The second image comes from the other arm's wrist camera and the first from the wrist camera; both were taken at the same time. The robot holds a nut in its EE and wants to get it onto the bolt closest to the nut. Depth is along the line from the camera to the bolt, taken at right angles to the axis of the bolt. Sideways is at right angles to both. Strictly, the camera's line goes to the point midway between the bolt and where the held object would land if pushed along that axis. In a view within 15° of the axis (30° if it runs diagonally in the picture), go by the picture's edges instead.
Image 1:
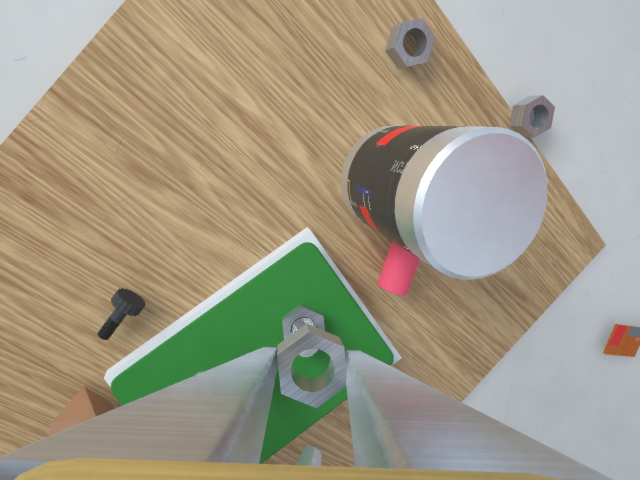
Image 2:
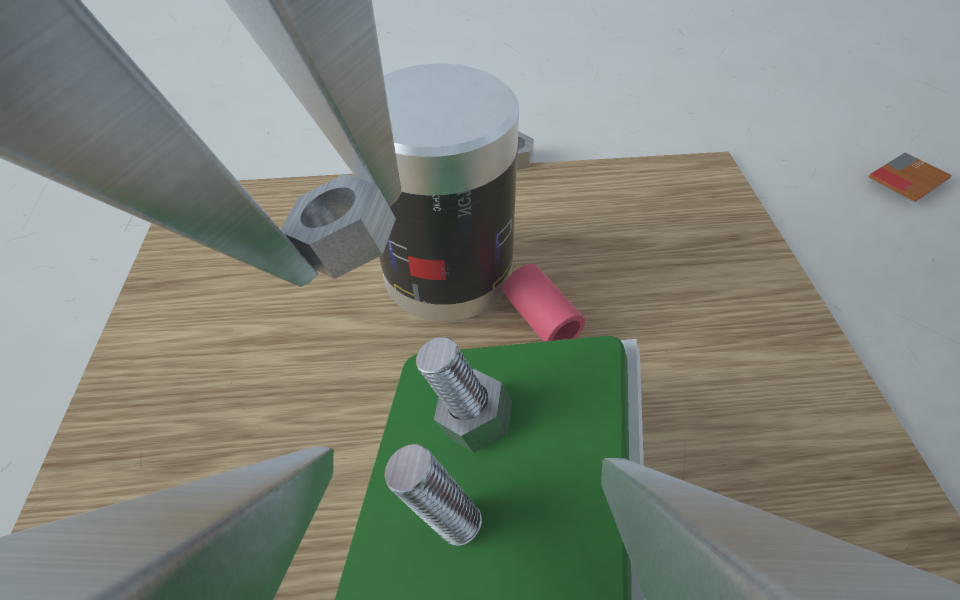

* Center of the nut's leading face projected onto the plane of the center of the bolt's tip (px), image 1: (305,330)
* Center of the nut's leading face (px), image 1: (310,358)
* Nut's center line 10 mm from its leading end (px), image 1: (312,370)
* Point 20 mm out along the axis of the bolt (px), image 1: (308,356)
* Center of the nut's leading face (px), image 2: (350,242)
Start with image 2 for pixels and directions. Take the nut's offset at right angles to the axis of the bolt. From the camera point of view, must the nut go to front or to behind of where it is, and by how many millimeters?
To front, 5 mm
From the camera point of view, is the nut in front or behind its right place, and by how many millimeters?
Behind, 5 mm
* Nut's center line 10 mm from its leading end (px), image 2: (328,207)
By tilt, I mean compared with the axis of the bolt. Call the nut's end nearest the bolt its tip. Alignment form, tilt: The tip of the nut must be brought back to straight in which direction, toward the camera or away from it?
The tip must be brought back 2° toward the camera.
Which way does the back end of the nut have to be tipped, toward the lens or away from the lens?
Away from the lens
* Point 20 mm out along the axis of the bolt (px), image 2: (401,304)
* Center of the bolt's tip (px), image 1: (306,342)
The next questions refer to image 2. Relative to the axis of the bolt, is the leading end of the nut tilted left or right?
Left
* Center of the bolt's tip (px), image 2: (435,353)
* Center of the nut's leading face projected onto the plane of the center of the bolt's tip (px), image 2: (423,347)
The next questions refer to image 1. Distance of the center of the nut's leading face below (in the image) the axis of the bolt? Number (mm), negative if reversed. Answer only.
-5
